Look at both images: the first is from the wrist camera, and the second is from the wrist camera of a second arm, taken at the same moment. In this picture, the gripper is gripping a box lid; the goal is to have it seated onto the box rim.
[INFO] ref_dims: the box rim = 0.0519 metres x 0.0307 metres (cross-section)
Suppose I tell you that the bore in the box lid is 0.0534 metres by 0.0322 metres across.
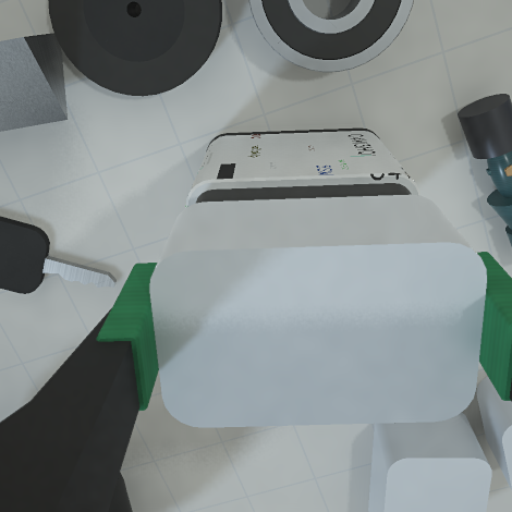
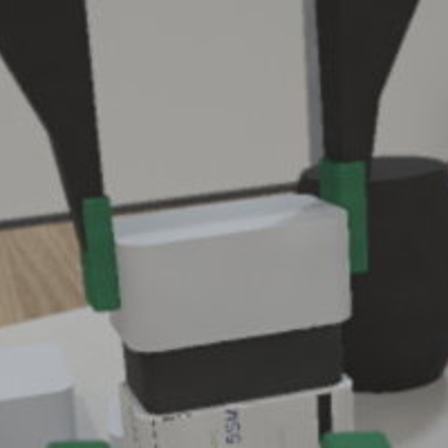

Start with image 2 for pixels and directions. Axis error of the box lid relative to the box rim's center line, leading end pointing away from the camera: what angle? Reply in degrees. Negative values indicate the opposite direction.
0

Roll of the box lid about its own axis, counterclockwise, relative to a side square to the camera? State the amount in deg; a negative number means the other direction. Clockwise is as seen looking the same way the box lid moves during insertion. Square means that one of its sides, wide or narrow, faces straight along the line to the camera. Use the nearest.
16
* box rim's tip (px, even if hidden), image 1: (307, 274)
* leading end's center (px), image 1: (308, 276)
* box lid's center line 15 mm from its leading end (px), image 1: (313, 309)
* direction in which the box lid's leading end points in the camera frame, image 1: [0.01, -0.34, 0.94]
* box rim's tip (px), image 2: (227, 322)
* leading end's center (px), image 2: (227, 318)
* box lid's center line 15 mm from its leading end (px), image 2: (223, 261)
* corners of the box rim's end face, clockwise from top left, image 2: (117, 322), (301, 293), (345, 322), (143, 355)
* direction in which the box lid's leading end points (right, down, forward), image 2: [0.10, 0.94, 0.31]
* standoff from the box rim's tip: 1.0 mm
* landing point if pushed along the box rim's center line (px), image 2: (227, 322)
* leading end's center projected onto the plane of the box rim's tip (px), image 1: (307, 274)
